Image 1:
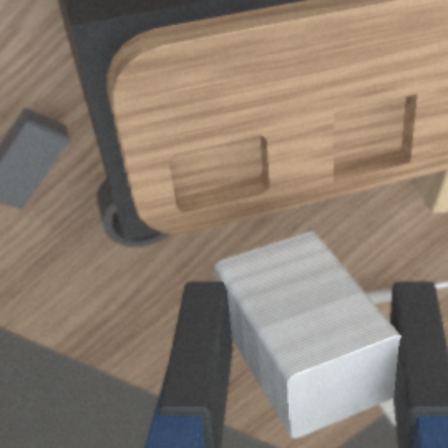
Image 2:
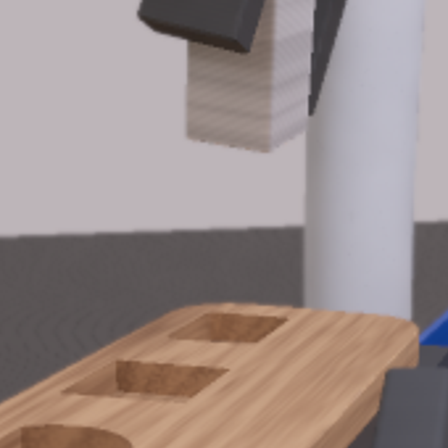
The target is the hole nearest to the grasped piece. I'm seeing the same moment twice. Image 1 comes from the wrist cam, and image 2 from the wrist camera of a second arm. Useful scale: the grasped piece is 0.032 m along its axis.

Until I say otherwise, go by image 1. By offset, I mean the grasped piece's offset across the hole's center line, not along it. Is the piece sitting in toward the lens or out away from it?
in

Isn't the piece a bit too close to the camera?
Yes

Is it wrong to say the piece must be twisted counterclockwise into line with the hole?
No

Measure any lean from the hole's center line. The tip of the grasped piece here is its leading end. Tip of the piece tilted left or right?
Left

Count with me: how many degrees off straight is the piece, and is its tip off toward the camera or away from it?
4 degrees, away from the camera.

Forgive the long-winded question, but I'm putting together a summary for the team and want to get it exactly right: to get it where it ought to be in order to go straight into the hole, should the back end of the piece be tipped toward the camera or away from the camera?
Away
